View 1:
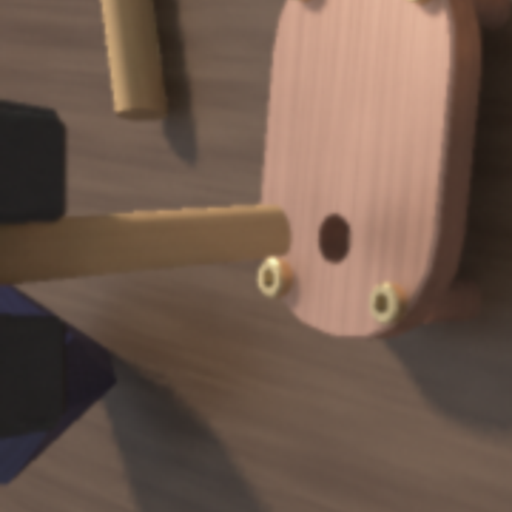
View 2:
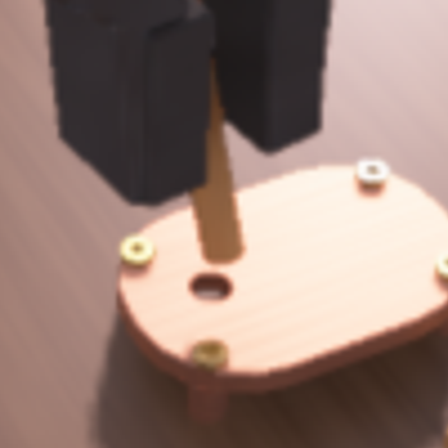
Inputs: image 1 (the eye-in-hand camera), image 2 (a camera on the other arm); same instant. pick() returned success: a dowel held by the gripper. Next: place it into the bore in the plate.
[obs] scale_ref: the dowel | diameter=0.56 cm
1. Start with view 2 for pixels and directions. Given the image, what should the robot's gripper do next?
Swing the dowel's back end 11° to the right, pivoting on its leading end. Shift the dowel 1.2 mm to the left. Then push it straight in.
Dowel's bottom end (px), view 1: (277, 230)
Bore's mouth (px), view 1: (334, 238)
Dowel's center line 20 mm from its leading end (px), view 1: (16, 251)
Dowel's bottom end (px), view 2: (223, 251)
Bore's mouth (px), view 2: (211, 286)
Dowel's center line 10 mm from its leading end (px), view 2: (211, 190)
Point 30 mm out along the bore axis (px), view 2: (222, 102)
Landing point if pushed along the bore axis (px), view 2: (220, 290)
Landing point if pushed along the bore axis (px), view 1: (341, 233)
